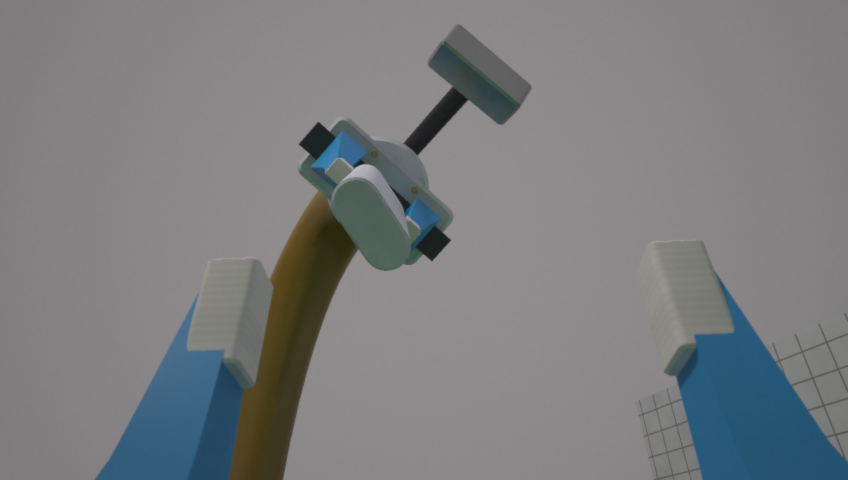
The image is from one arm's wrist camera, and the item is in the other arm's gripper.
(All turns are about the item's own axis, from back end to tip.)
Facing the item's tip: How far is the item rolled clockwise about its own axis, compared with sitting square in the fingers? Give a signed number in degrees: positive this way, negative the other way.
15

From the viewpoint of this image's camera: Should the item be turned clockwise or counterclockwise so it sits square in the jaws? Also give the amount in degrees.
counterclockwise, 15°

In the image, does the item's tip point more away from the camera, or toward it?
toward
